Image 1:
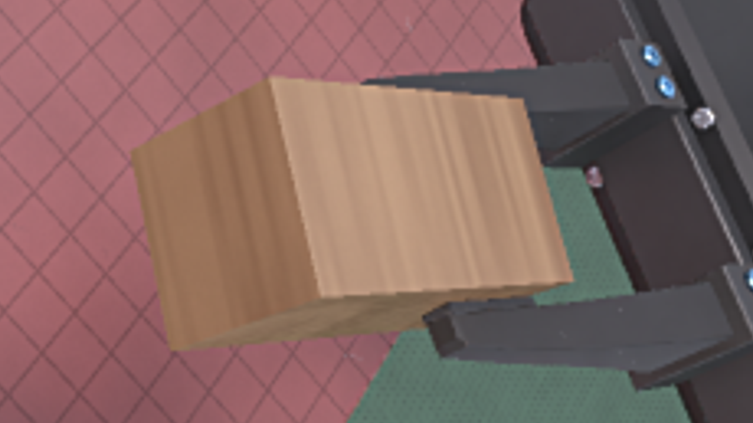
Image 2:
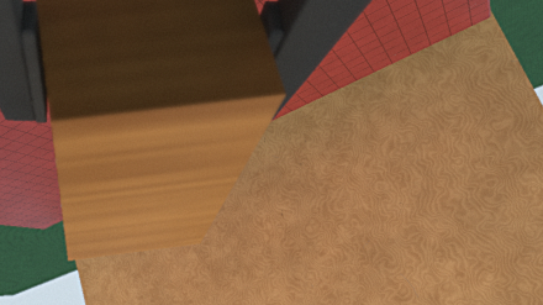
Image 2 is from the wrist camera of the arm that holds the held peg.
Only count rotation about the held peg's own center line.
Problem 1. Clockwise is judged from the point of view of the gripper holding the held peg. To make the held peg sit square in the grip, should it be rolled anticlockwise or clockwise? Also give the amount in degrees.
Clockwise, 8 degrees
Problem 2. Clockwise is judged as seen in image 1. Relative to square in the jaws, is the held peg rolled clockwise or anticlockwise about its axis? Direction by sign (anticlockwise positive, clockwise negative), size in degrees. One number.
-8
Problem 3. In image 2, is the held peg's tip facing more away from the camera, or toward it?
Away
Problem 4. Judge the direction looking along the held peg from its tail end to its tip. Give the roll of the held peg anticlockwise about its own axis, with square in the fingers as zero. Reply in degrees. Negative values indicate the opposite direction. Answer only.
+8
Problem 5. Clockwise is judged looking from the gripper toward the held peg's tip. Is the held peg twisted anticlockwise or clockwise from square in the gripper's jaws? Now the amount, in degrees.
Anticlockwise, 8 degrees
